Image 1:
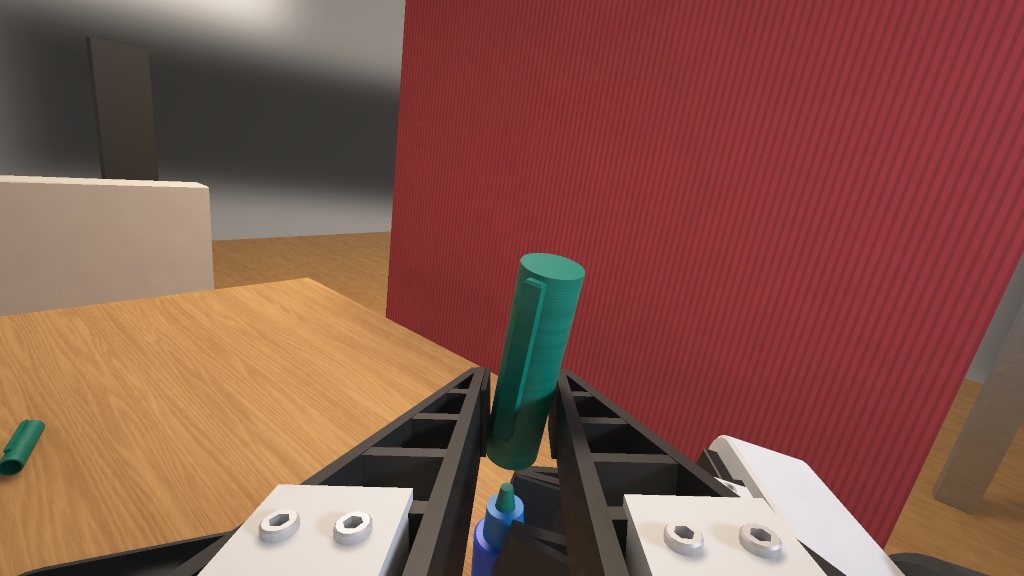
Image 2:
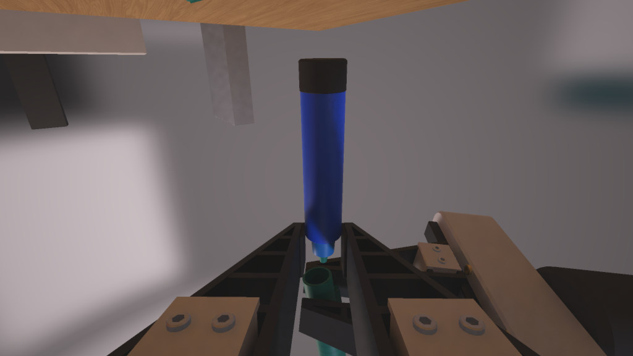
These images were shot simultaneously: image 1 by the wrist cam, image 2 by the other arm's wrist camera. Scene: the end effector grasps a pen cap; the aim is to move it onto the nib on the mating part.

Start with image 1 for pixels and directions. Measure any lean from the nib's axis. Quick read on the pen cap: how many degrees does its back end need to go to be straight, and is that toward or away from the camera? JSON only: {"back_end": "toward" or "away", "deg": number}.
{"back_end": "away", "deg": 9}
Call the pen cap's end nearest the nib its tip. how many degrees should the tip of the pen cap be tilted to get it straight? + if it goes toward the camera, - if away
+9°
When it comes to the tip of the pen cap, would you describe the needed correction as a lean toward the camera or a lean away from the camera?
Toward
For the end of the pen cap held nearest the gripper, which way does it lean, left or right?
right
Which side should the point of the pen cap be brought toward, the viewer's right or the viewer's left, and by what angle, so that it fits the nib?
The viewer's right, 6°
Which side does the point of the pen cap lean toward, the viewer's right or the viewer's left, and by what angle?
The viewer's left, 6°
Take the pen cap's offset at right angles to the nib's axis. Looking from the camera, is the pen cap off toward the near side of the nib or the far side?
Far side
